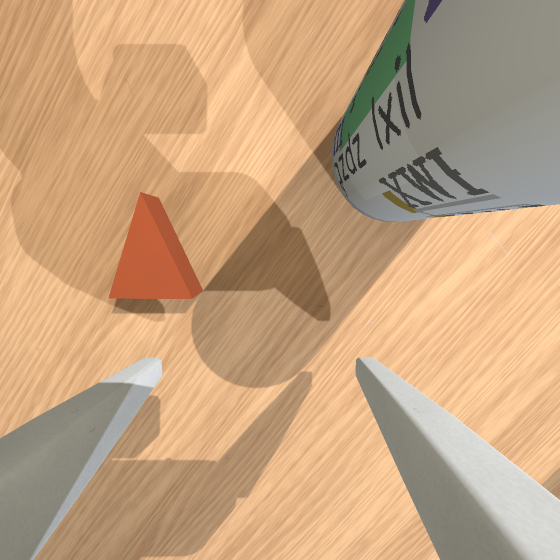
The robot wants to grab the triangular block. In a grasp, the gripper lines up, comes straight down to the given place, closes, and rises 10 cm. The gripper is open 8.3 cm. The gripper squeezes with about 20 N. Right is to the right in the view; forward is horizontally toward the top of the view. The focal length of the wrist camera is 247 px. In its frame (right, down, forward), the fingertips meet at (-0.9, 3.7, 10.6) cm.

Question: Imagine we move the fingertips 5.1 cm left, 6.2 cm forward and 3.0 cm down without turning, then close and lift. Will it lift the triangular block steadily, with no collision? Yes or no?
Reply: Yes

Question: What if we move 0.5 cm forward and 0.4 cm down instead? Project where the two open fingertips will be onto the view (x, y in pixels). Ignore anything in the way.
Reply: (164, 352) and (353, 351)

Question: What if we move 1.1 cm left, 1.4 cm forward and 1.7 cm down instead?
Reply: (153, 321) and (324, 321)

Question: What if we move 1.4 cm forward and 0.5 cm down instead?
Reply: (165, 330) and (353, 330)

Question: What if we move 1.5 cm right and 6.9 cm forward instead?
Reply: (184, 198) and (404, 198)

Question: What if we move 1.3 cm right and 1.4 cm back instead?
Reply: (194, 397) and (383, 396)

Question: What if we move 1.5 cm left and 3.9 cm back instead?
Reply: (135, 445) and (317, 444)
